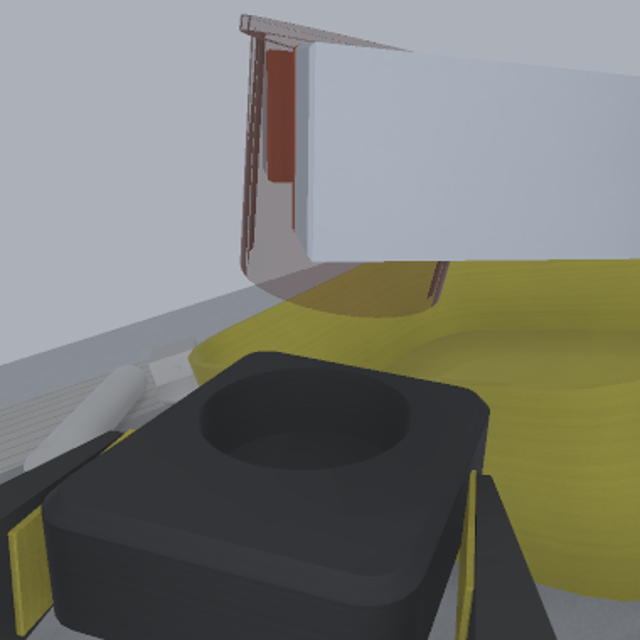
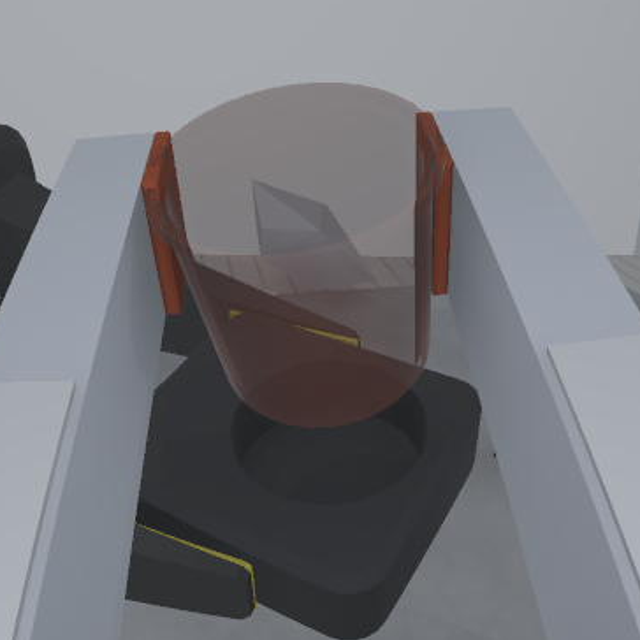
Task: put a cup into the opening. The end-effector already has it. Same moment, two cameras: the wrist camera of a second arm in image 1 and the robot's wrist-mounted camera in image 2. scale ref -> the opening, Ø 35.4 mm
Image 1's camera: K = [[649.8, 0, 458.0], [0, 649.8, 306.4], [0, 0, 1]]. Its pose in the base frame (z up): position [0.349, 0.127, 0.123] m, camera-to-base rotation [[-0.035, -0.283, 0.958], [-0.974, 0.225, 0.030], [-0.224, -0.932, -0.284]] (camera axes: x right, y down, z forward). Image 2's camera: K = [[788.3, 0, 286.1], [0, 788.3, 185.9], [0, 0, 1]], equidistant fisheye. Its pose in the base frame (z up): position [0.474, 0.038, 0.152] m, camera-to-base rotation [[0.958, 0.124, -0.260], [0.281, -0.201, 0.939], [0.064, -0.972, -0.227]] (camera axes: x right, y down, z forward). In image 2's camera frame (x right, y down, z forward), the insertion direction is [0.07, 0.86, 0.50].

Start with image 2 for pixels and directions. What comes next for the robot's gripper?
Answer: Swing the cup's rear end 5 degrees right and 6 degrees to the far side, pivoting on its leading end. Move the cup 4.9 mm to the far side. Then guide it straight in.
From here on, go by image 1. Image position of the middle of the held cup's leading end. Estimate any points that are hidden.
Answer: (343, 274)
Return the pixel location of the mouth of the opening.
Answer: (309, 411)
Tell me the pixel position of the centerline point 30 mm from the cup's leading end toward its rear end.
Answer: (376, 83)
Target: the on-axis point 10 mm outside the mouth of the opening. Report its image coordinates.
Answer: (311, 357)
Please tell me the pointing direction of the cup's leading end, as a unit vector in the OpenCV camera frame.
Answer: [-0.22, 0.90, 0.36]
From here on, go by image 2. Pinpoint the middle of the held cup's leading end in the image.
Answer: (326, 344)
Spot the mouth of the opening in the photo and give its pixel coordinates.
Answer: (328, 426)
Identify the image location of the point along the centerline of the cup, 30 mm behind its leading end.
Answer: (296, 189)
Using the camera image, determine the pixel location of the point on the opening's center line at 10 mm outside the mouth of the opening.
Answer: (326, 387)
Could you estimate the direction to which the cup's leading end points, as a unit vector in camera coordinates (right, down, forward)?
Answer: [0.16, 0.80, 0.58]
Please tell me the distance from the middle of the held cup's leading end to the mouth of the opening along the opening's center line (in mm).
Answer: 24.3 mm
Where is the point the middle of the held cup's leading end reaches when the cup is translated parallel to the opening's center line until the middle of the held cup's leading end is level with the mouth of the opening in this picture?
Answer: (331, 446)
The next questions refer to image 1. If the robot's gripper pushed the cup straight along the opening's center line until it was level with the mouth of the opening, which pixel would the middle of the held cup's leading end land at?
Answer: (338, 408)
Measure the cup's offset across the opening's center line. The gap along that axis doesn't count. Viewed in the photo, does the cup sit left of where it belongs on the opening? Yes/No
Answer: No
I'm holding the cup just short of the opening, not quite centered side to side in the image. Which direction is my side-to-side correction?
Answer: Leftward.
